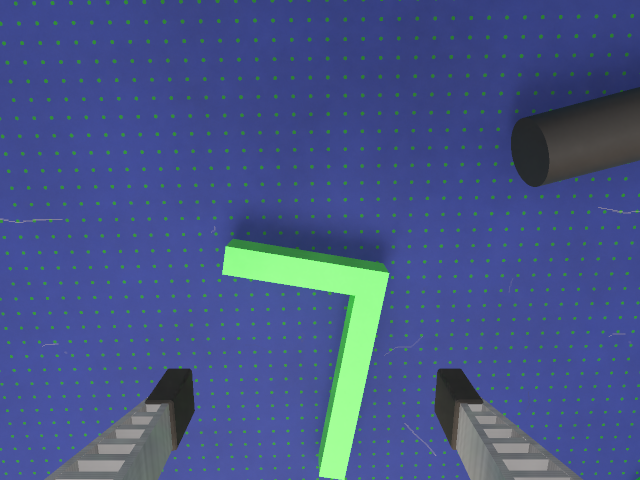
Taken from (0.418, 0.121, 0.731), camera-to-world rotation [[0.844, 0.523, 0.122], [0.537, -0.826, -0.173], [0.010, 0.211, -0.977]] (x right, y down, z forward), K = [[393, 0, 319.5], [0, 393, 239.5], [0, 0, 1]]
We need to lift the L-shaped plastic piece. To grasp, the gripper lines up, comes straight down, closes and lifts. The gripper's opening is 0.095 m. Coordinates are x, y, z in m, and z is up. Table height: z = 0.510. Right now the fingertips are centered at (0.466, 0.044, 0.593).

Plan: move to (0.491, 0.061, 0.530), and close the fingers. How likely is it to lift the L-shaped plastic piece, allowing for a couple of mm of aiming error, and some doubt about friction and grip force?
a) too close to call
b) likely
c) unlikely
a

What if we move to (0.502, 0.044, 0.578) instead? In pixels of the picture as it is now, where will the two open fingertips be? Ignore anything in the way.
(275, 408) and (489, 408)

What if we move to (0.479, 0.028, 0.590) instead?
(204, 429) and (435, 429)
